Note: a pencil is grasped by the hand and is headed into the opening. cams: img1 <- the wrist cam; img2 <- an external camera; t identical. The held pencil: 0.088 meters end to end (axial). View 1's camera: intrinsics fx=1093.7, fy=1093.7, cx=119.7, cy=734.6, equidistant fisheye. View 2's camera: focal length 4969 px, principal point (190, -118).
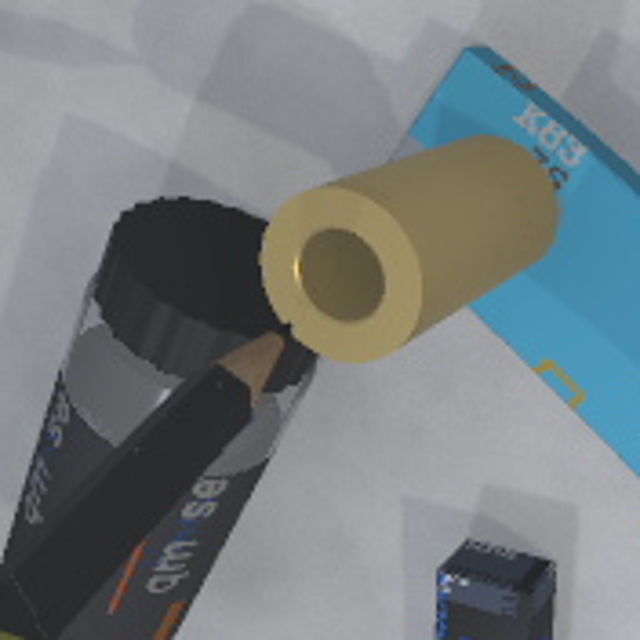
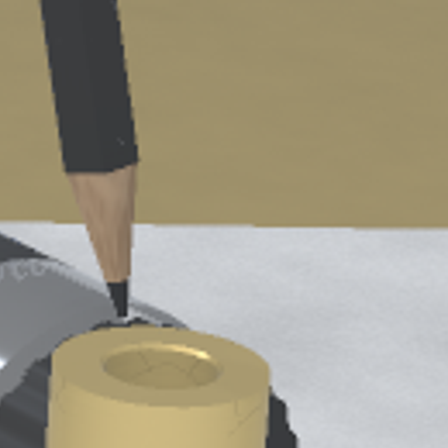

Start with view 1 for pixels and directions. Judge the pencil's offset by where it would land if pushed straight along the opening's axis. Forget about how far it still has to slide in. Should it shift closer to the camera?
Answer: Yes
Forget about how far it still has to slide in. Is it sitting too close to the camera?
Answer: No
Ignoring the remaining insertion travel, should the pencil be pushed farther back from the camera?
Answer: No.
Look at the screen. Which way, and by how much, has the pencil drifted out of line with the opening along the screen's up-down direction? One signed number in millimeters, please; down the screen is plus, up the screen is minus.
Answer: +3 mm
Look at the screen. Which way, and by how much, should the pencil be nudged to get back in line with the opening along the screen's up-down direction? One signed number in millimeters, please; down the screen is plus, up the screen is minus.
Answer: -3 mm
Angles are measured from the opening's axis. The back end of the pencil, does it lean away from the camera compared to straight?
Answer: Yes
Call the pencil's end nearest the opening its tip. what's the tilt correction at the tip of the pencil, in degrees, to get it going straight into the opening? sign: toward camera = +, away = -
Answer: -2°
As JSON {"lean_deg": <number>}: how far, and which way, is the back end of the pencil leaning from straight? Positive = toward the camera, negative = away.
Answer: {"lean_deg": -2}
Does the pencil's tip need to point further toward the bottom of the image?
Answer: Yes
